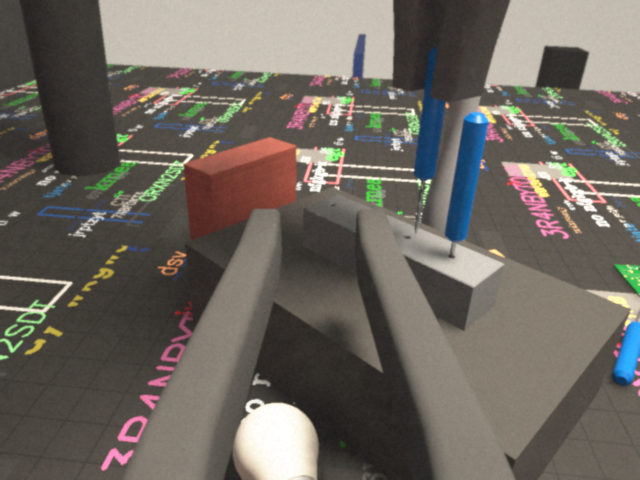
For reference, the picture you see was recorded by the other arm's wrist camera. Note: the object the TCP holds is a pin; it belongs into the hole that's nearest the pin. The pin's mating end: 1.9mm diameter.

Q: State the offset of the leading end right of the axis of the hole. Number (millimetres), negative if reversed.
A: 3.4
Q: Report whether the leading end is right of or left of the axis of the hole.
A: Right
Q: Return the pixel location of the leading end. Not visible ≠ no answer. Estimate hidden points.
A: (415, 234)
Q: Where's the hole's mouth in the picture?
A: (407, 237)
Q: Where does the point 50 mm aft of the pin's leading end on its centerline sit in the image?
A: (431, 119)
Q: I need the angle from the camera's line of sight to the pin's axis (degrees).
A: 63°
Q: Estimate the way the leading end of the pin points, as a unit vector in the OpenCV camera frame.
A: [-0.03, 0.88, 0.48]
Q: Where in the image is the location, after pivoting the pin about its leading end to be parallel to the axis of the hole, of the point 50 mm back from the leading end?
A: (431, 119)
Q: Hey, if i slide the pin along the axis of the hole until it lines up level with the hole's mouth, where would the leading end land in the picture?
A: (415, 237)
